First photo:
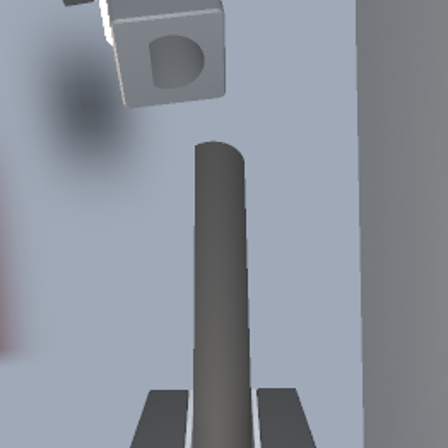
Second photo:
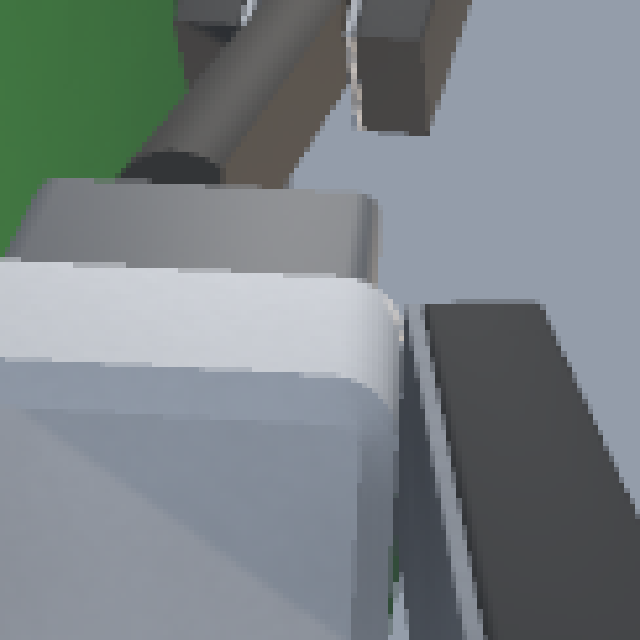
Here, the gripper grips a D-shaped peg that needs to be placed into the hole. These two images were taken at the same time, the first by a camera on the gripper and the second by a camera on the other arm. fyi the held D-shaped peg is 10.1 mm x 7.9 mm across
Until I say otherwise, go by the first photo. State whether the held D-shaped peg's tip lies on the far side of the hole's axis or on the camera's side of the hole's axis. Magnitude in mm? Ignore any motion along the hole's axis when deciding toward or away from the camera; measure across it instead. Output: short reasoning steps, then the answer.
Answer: The first photo: tip at (213, 164), hole at (171, 63)
The second photo: tip at (178, 224), hole at (205, 343)
Let g be the gap along the axis, d the offset away from the first photo's camera, and s the offset to the right in the first photo
s ≈ 3.8 mm
In the first photo it looks 15.8 mm out along the axis: 0.68 g + 0.74 d - 0.01 s = 15.8
In the second photo it looks 7.1 mm out along the axis: 0.39 g - 0.91 d - 0.12 s = 7.1
Solving: g = 22.0 mm, d = 1.1 mm
So: Far side, 1.1 mm

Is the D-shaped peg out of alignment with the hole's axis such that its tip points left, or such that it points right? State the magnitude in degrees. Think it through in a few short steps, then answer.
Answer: Tip at (213, 164)
30 mm back along its center line: (214, 321)
If it were straight, that would be at (244, 322)
The difference has a component of 29.2 px left
At about 6.77 px/mm, that's 29.2 / 6.77 = 4.3 mm
Its back end leans asin(4.3 / 30) = 8° that way, so its tip points right
So: Right, 8°

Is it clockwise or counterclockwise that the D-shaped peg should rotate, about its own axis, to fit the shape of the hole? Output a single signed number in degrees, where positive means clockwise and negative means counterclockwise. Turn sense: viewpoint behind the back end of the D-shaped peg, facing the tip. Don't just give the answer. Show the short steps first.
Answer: Across its tip, its midline runs from (189, 164) to (237, 163)
Matched to the hole, that would run from (189, 164) to (237, 163)
So it's rolled about 0°
So: 0

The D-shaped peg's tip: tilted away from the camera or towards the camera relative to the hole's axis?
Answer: Away
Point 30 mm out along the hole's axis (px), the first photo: (196, 202)
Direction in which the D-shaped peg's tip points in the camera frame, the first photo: [-0.02, -0.91, 0.42]
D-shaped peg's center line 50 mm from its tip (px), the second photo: (328, 15)
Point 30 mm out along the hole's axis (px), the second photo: (248, 176)
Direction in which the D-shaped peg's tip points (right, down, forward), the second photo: [-0.23, 0.40, -0.89]
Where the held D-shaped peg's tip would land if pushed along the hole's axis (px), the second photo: (135, 354)
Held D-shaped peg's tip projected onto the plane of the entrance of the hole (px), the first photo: (194, 64)
